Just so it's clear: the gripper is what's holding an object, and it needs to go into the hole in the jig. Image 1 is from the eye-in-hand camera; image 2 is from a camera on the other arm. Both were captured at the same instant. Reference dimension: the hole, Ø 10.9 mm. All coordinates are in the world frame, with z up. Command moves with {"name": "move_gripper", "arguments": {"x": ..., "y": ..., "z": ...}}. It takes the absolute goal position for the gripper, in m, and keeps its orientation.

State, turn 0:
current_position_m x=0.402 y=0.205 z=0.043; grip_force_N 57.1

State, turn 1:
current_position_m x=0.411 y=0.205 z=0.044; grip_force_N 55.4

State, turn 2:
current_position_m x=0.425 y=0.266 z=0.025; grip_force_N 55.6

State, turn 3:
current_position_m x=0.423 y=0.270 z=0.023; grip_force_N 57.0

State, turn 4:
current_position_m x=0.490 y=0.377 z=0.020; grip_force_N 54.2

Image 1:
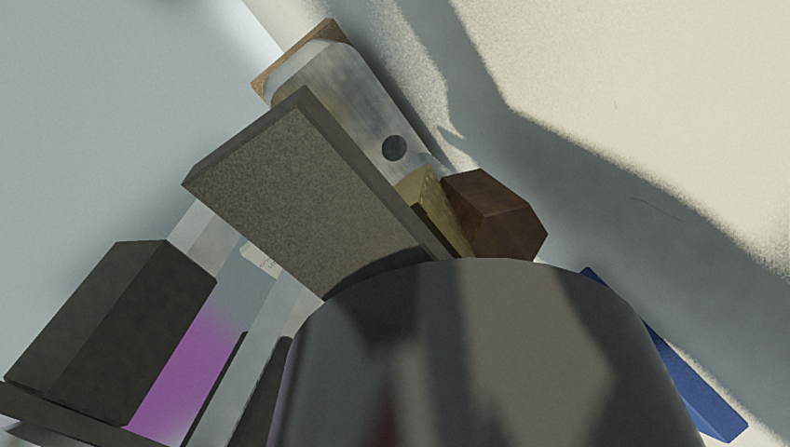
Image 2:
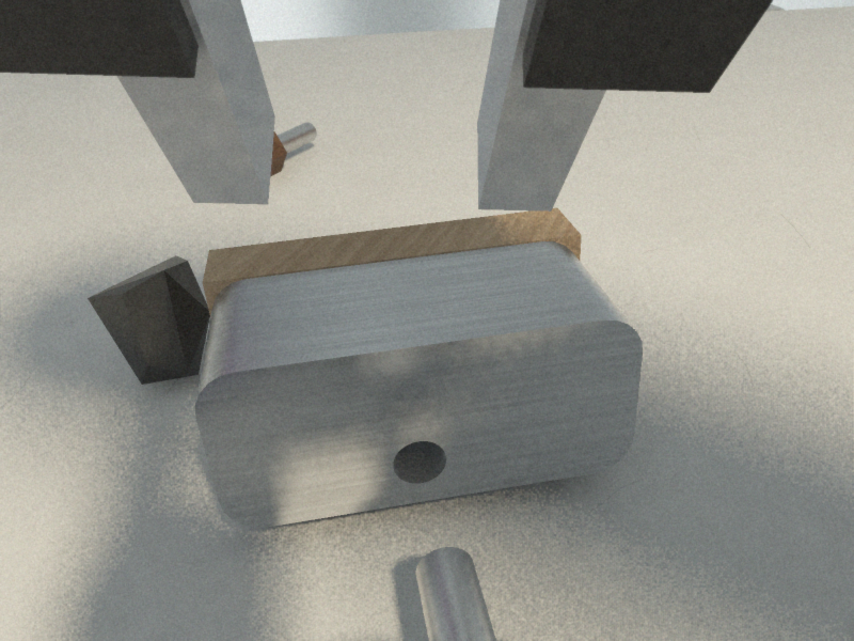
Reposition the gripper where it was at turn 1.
{"name": "move_gripper", "arguments": {"x": 0.411, "y": 0.205, "z": 0.044}}
